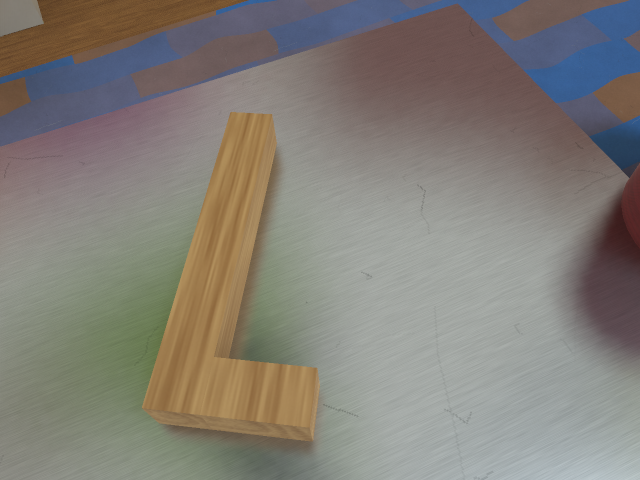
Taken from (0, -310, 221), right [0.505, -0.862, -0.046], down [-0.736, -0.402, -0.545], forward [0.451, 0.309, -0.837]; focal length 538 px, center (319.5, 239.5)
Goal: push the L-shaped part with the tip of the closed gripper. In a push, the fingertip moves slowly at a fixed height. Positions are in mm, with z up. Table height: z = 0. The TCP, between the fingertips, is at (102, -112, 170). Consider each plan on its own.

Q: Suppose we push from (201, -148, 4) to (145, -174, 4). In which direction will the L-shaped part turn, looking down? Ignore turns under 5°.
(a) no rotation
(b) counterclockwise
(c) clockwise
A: a

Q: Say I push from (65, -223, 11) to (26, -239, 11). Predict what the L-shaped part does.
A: It slides along with almost no turn.

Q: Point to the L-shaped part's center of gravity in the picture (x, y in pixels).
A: (230, 276)

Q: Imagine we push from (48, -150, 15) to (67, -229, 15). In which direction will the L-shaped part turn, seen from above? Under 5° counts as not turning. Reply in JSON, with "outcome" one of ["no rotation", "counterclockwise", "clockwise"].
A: {"outcome": "counterclockwise"}

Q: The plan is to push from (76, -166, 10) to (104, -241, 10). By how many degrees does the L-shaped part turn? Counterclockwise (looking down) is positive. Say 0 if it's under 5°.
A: -40

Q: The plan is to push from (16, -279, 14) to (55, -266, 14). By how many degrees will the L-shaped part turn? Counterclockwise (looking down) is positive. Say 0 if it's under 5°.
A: 10

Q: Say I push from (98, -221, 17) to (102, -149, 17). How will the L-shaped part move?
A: It slides, and turns counterclockwise by about 30° (seen from above).

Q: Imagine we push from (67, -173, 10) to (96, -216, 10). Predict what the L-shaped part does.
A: It slides, and turns clockwise by about 20° (seen from above).
